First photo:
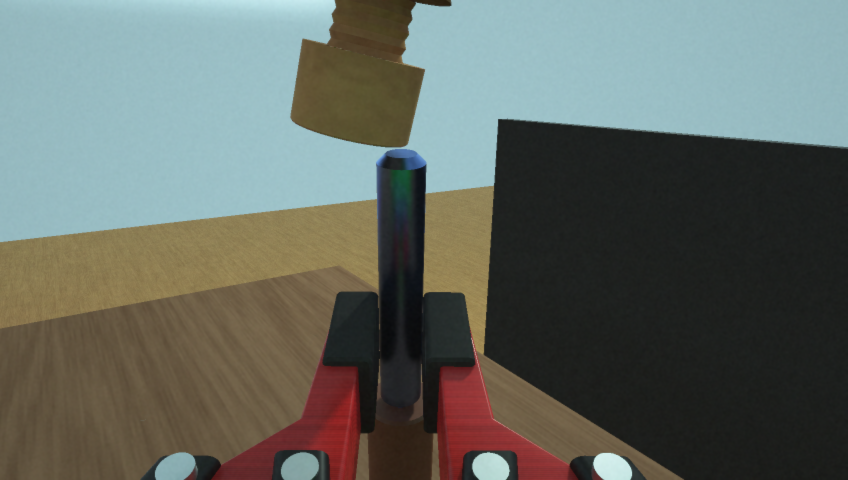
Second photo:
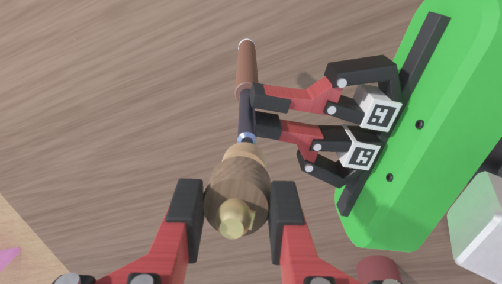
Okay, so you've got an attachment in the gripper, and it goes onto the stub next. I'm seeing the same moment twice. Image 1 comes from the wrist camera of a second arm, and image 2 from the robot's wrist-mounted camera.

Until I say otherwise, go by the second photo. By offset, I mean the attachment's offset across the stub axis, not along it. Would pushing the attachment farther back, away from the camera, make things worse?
Yes
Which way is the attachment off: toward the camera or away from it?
Away from the camera, 8.6 mm.
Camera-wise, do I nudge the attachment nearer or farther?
nearer
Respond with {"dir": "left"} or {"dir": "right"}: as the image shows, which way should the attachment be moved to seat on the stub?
{"dir": "right"}
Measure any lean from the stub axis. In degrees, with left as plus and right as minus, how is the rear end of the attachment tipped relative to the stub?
+4°
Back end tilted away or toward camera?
toward
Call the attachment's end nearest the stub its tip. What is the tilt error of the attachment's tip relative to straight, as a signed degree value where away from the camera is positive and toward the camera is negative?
+14°
